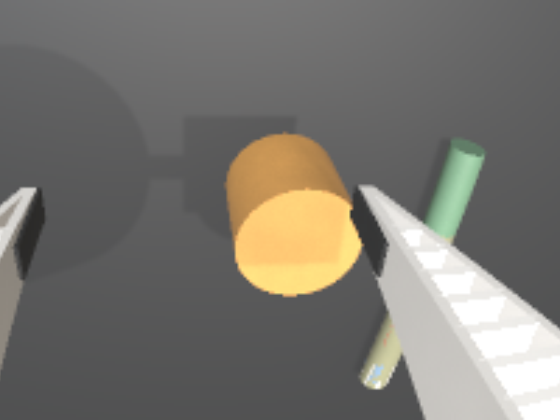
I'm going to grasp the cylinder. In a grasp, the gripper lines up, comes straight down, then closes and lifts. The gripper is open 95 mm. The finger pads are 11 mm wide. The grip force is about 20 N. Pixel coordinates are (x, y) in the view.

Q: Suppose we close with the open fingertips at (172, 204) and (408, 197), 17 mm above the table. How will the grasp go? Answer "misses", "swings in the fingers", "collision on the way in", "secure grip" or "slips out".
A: secure grip
